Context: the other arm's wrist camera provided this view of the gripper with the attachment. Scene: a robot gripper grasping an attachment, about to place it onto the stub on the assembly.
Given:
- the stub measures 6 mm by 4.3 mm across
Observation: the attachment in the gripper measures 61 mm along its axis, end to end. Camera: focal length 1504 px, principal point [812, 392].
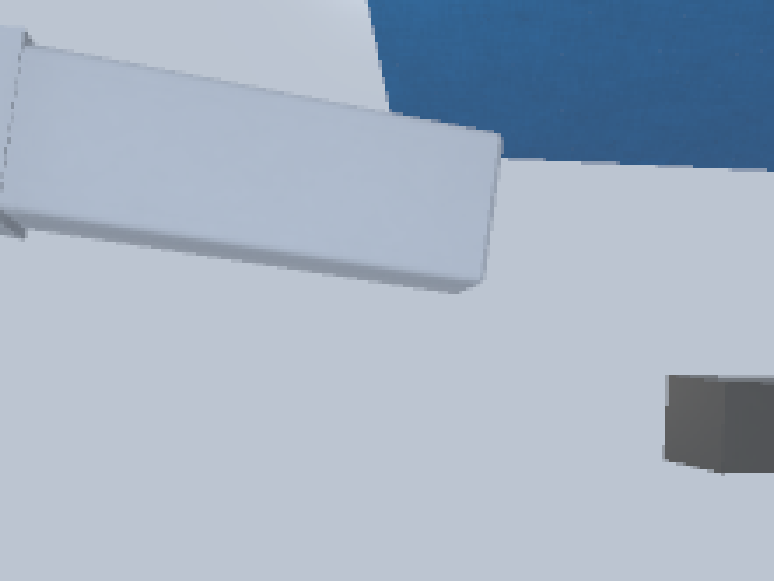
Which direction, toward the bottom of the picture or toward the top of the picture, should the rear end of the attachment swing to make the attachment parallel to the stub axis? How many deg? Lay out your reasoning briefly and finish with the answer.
Leading end at [481, 218]
20 mm back along its center line: [109, 154]
If it were straight, that would be at [108, 188]
The difference has a component of 39.7 px toward the top of the picture
At about 19.04 px/mm, that's 39.7 / 19.04 = 2.1 mm
Its rear end leans asin(2.1 / 20) = 6° that way, so its leading end points toward the bottom of the picture
Final answer: down, 6°
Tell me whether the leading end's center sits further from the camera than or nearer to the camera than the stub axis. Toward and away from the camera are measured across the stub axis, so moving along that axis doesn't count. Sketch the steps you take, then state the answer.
Leading end at [481, 218], stub at [693, 422]
Gap along the axis ≈ 3.3 mm
Pushed straight on, it lands at [534, 222]
Its miss has a component of 165.4 px further from the camera
Scale that way ≈ 7.78 px/mm
Offset = 165.4 / 7.78 = 21.3 mm
Final answer: further
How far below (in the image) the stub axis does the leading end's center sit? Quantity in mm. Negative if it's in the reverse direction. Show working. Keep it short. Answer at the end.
Leading end at [481, 218], stub at [693, 422]
Gap along the axis ≈ 3.3 mm
Pushed straight on, it lands at [534, 222]
Its miss has a component of 189.9 px toward the top of the picture
Scale that way ≈ 18.51 px/mm
Offset = 189.9 / 18.51 = 10.3 mm
Final answer: -10.3
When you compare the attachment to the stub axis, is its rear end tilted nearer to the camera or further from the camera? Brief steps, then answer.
If it were straight, the attachment would be seen about 70° from end-on
It's seen about 83° from end-on
Its rear end leans 83 - 70 = 13° further from the camera, so its leading end points nearer to the camera
Final answer: further
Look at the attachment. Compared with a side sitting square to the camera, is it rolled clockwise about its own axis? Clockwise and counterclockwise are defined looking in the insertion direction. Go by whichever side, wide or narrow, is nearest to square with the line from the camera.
no
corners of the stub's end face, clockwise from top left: [667, 374], [725, 381], [721, 473], [663, 459]
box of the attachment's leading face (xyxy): [459, 132, 505, 295]
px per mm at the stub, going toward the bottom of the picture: 20.7
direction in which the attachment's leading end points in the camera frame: [0.93, 0.13, 0.35]
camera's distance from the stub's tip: 7.3 cm
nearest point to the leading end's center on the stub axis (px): [631, 421]
